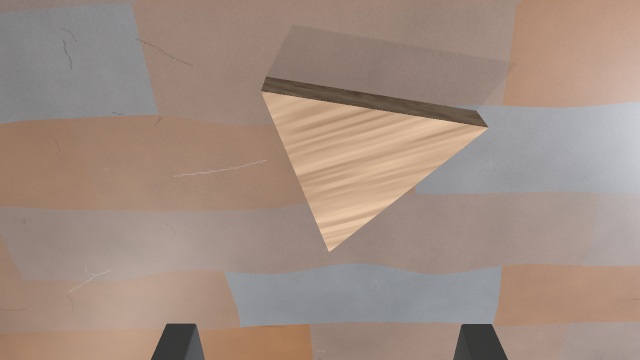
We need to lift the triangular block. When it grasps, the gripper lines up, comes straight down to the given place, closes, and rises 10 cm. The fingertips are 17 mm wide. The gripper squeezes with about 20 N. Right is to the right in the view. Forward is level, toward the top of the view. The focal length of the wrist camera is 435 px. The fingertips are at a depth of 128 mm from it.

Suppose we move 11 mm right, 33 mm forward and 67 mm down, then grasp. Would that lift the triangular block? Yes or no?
No

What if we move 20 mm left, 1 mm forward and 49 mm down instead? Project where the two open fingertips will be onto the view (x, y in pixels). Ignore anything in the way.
(179, 234) and (372, 234)

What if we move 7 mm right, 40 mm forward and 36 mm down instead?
(233, 164) and (472, 163)
